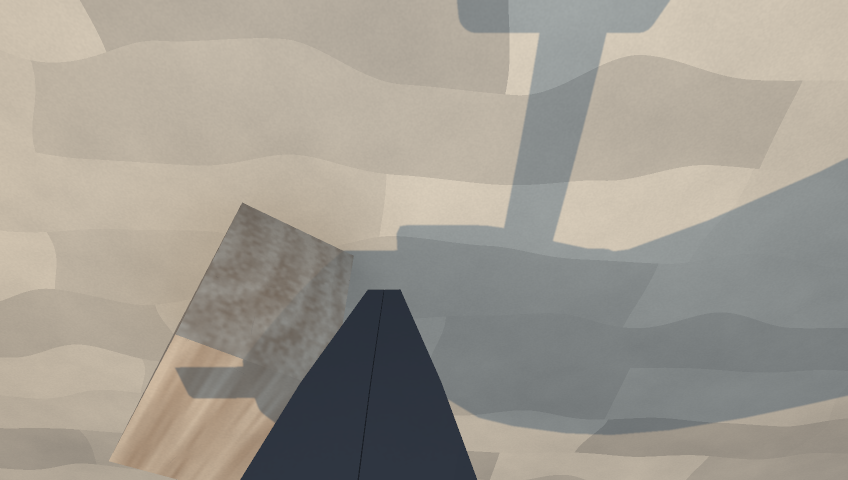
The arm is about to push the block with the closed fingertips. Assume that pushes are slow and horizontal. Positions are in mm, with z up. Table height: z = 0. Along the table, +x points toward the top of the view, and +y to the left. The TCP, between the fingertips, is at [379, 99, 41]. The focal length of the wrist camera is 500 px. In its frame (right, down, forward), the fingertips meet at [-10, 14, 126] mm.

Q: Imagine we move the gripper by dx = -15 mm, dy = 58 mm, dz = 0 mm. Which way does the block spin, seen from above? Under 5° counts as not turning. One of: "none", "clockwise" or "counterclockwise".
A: counterclockwise
